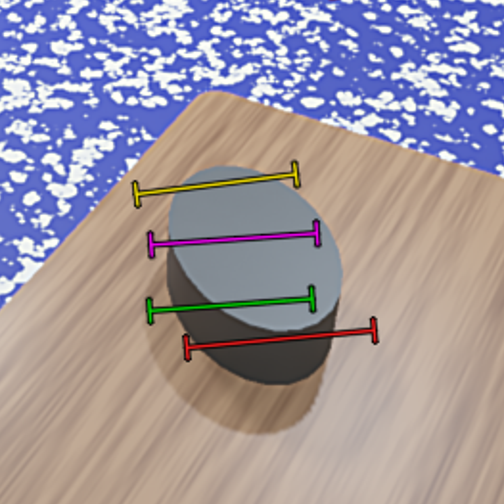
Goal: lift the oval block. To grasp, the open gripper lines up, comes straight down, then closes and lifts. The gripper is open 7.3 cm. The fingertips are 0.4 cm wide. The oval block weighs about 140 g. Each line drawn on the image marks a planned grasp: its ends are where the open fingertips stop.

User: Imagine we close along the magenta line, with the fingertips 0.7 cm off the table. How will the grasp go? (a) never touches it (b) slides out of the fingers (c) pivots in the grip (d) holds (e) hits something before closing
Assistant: d
